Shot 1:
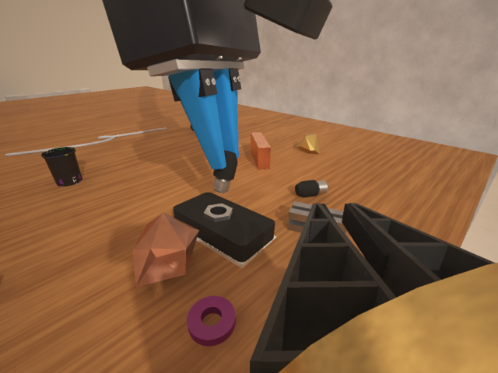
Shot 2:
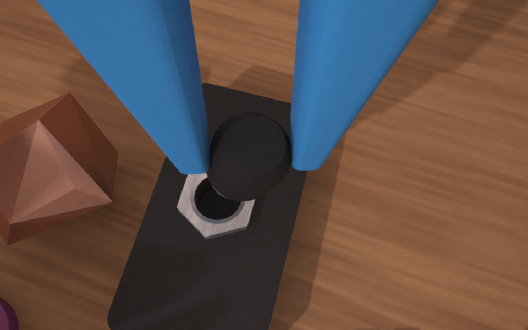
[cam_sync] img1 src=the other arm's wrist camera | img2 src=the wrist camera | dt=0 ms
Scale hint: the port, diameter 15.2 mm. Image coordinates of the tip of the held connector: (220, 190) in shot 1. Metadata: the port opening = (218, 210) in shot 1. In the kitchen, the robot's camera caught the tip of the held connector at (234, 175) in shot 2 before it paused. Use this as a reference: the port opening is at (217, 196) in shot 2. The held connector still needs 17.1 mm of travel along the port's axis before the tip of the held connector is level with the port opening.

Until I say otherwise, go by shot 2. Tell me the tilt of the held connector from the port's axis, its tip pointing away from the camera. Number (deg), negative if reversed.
11

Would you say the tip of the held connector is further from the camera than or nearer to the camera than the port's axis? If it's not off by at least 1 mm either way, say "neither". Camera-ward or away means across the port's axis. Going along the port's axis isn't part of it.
neither

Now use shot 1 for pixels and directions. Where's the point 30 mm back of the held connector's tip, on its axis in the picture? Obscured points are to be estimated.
(227, 159)

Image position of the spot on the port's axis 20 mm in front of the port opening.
(218, 190)

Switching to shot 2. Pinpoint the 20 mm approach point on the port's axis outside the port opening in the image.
(212, 175)

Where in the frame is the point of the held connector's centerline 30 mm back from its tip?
(253, 150)

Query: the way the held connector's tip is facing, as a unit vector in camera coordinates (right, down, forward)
[-0.20, 0.21, 0.96]

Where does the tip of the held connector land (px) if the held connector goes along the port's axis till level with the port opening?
(236, 193)

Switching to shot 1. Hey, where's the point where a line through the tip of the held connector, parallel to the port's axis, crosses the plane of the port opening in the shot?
(220, 207)
